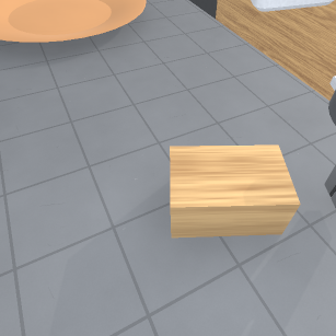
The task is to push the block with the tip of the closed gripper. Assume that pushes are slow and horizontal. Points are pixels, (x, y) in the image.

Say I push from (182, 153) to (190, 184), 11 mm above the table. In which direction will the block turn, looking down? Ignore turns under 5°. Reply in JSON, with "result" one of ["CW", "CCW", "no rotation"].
{"result": "CCW"}

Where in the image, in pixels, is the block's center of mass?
(226, 190)

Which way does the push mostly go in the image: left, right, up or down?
down
